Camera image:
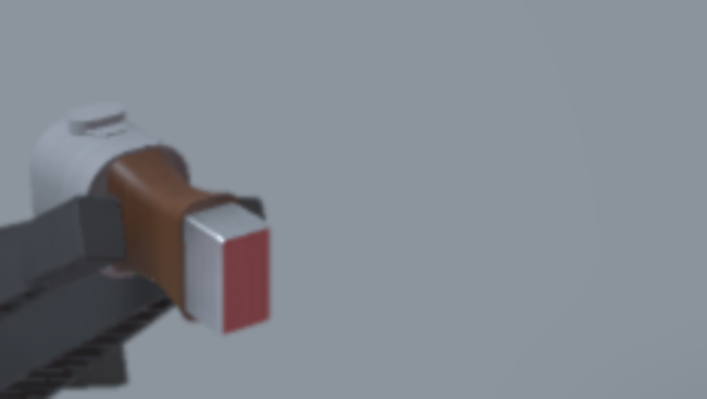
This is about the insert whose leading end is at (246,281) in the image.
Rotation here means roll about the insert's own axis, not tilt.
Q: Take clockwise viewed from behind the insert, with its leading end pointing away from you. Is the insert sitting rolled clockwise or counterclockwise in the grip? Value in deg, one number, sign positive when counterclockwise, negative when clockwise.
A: -15
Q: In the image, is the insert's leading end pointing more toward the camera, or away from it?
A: toward
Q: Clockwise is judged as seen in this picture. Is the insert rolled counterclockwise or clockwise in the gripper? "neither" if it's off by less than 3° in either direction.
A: counterclockwise
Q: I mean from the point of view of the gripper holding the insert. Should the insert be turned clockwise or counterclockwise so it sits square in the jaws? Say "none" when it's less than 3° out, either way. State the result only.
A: counterclockwise
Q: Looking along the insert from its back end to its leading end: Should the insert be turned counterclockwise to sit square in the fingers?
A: yes
